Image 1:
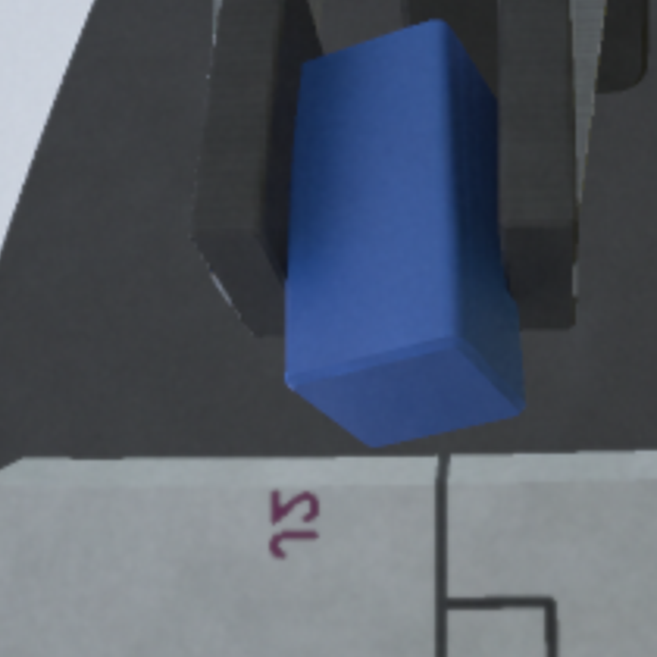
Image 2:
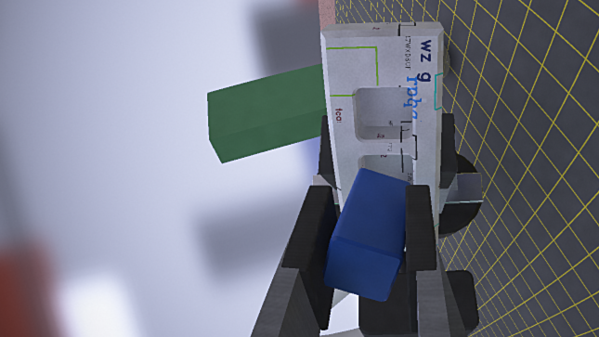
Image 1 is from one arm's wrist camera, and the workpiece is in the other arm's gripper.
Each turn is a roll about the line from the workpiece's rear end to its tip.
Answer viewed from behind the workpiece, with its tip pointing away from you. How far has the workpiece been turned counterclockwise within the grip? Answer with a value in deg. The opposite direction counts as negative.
-19

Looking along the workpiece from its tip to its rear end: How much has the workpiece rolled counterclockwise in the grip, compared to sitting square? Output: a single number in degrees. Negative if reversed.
19

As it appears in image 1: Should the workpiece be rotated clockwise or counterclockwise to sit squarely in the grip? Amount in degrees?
19° clockwise

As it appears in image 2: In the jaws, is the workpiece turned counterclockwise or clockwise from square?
Clockwise
